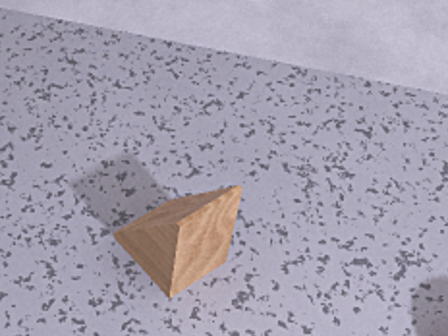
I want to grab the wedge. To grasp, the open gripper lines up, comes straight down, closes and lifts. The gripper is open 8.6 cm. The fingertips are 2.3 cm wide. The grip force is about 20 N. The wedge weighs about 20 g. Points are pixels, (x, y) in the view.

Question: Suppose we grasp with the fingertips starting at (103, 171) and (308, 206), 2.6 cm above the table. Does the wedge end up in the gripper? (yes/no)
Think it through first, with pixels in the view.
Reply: Way in: clear.
The fingers overlap it by 1.6 cm from their tips.
They meet a corner or a slope.
That's too steep for friction to hold.
Answer: no
